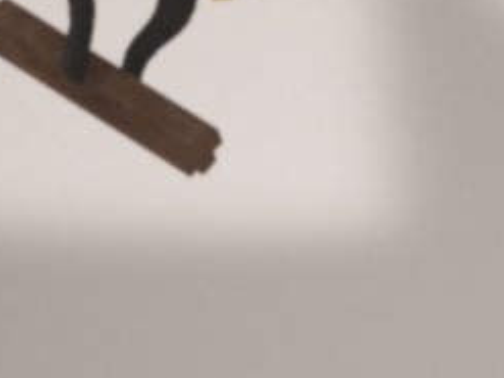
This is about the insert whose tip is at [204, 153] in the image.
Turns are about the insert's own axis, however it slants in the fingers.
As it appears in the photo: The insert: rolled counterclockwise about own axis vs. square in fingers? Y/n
No
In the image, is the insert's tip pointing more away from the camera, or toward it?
Toward
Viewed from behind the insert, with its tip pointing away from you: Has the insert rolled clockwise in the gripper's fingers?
No
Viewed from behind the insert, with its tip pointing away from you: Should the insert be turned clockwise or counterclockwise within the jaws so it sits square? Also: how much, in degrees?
Clockwise, 16 degrees
